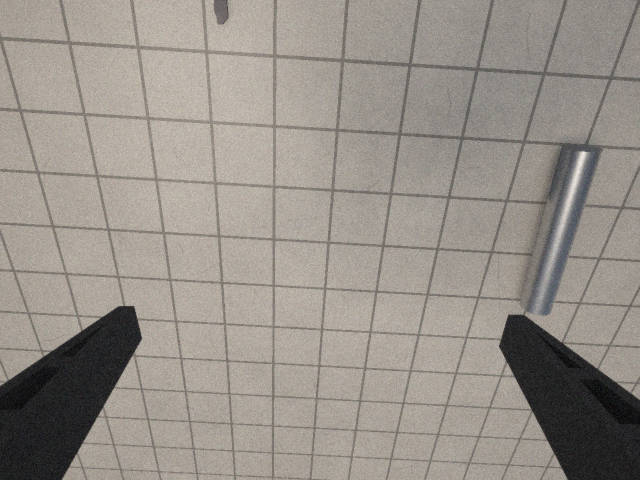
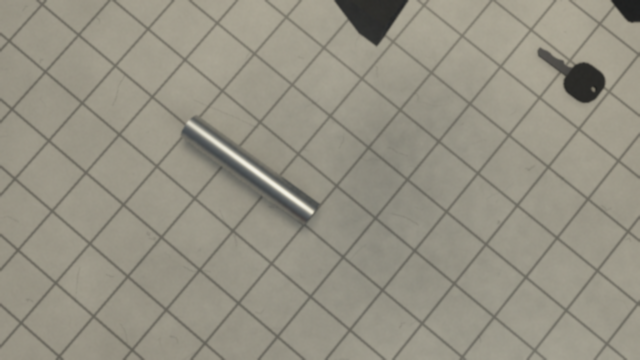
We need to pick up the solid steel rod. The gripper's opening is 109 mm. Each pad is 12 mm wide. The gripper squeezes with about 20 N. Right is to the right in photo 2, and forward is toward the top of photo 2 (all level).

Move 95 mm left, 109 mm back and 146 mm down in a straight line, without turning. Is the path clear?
No.
